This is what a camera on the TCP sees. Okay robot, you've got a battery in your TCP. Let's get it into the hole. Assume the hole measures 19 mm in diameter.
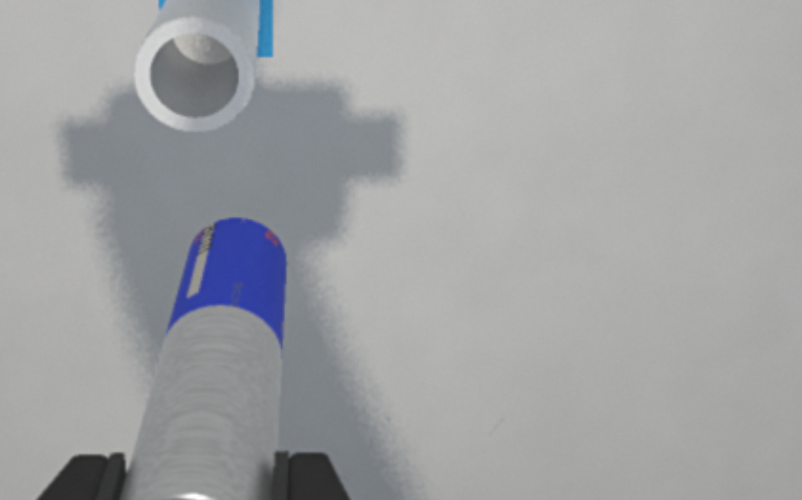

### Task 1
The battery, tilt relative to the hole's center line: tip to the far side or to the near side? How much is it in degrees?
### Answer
1° to the near side
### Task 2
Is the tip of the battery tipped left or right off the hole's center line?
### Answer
Right
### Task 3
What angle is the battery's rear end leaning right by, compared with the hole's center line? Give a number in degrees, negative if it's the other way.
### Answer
-2
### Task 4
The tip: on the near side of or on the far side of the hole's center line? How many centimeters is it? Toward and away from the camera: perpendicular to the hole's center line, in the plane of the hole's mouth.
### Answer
2.30 cm to the far side
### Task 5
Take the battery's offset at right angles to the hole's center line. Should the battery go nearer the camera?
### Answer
Yes
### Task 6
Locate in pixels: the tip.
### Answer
(237, 261)
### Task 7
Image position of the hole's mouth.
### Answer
(194, 76)
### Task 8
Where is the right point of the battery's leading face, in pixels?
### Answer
(286, 269)
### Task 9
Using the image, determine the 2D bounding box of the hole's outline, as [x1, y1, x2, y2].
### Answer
[149, 33, 238, 117]
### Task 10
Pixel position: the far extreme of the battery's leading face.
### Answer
(229, 303)
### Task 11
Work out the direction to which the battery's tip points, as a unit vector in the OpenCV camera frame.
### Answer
[0.00, -0.31, 0.95]
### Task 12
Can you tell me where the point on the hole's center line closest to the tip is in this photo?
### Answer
(177, 134)
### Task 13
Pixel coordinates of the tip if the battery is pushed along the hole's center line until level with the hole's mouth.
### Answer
(243, 183)
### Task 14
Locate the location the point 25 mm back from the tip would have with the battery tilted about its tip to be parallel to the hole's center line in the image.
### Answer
(231, 343)
